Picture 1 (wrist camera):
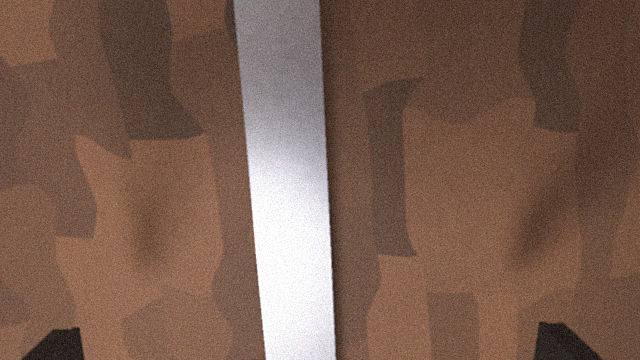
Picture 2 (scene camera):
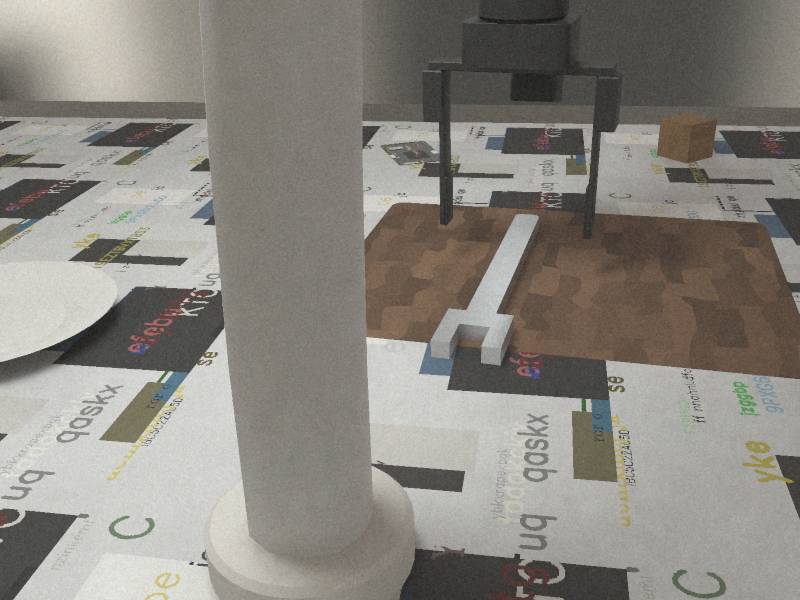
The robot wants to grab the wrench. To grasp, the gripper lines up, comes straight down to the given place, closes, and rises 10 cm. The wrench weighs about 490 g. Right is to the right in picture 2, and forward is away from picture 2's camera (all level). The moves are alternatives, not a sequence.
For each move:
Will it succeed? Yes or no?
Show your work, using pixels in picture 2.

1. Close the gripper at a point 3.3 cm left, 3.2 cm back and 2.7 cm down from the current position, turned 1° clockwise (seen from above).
Open fingertips: [409, 271] and [544, 288]
Their height above the table: 0.5 cm
Way in: clear.
The fingers overlap it by 0.6 cm from their tips.
Width at the pads: 1.9 cm
Once gripped, the pads press on it head-on.
Weight: about 490 g
Center of mass: [498, 281], 0.1 cm horizontally from the middle of where it's gripped
The pads can hold that.
Answer: Yes

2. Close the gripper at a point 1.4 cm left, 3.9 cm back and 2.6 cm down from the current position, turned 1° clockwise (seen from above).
Open fingertips: [434, 273] and [572, 291]
Their height above the table: 0.6 cm
Way in: clear.
The fingers overlap it by 0.5 cm from their tips.
Width at the pads: 2.0 cm
Once gripped, the pads press on it head-on.
Weight: about 490 g
Center of mass: [498, 281], 0.1 cm horizontally from the middle of where it's gripped
The pads can hold that.
Answer: Yes

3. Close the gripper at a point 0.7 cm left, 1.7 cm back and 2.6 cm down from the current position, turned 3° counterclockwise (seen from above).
Open fingertips: [441, 263] and [576, 275]
Their height above the table: 0.7 cm
Way in: clear.
The fingers overlap it by 0.5 cm from their tips.
Width at the pads: 1.9 cm
Once gripped, the pads press on it head-on.
Weight: about 490 g
Center of mass: [498, 281], 2.2 cm horizontally from the middle of where it's gripped
The pads can hold that.
Answer: Yes

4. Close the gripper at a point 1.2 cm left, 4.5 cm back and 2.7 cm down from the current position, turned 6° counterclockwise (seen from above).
Open fingertips: [435, 281] and [578, 291]
Their height above the table: 0.5 cm
Way in: clear.
The fingers overlap it by 0.6 cm from their tips.
Width at the pads: 2.0 cm
Once gripped, the pads press on it head-on.
Weight: about 490 g
Center of mass: [498, 281], 0.6 cm horizontally from the middle of where it's gripped
The pads can hold that.
Answer: Yes
